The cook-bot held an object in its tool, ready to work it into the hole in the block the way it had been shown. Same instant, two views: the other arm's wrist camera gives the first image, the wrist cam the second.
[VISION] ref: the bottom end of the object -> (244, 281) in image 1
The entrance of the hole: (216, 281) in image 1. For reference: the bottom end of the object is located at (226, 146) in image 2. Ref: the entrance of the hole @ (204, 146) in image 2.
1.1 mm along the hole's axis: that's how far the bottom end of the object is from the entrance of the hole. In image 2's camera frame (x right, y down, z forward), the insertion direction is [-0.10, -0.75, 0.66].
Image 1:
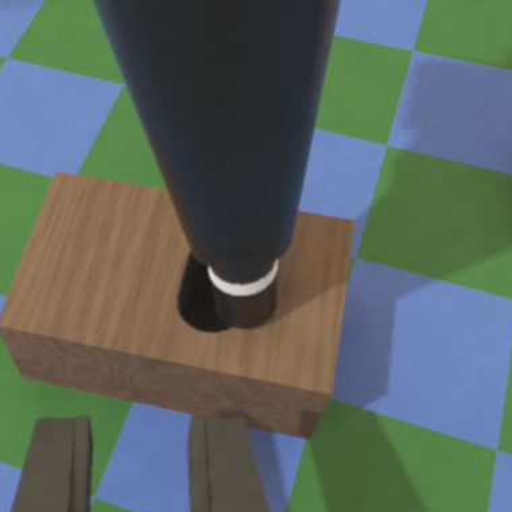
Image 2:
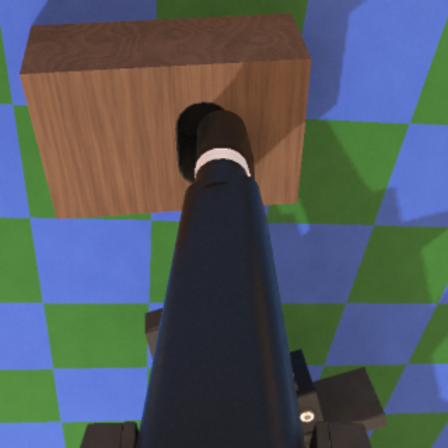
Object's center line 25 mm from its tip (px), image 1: (238, 209)
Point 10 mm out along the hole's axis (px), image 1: (218, 252)
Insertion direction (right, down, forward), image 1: [0.06, 0.47, 0.88]
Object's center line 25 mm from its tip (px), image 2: (226, 215)
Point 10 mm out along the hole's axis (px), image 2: (207, 169)
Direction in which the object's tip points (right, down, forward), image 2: [0.00, -0.80, 0.60]
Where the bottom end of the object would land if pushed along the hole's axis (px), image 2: (226, 143)
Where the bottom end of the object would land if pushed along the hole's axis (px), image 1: (244, 284)

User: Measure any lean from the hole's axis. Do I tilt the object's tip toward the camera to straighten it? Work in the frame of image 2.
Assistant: No.

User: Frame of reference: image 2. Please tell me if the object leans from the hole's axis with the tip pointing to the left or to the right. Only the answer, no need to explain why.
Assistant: Right

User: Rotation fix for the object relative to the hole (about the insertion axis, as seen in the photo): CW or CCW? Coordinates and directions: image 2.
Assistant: CW

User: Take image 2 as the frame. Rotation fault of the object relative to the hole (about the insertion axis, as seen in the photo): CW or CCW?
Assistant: CCW
